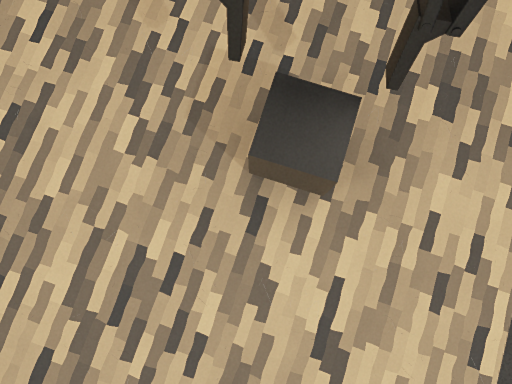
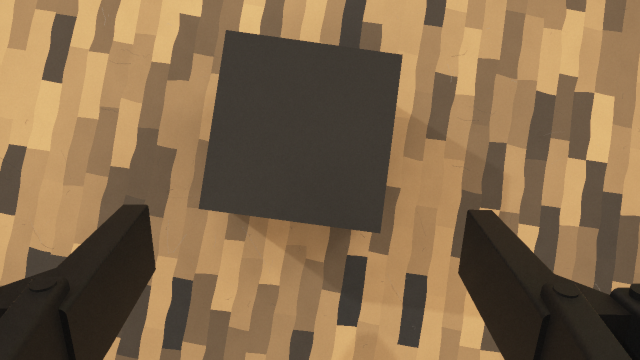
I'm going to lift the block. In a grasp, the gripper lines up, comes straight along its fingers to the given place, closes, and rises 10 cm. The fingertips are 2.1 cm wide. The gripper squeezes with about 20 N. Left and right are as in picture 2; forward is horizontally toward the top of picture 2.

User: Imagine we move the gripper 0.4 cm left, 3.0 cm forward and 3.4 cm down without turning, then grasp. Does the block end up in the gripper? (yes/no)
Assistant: yes

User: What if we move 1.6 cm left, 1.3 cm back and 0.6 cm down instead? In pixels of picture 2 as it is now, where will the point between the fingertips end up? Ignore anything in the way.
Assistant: (254, 283)

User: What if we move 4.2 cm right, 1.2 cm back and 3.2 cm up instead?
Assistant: (500, 303)

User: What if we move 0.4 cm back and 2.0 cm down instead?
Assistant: (308, 248)
